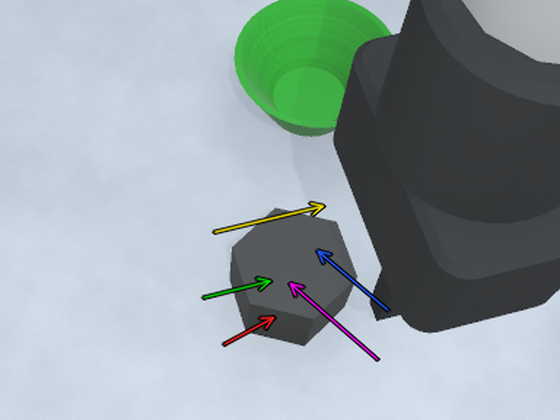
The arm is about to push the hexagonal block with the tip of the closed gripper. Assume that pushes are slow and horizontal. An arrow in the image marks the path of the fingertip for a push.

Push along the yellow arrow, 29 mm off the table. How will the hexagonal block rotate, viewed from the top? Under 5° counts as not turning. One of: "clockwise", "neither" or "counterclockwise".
clockwise
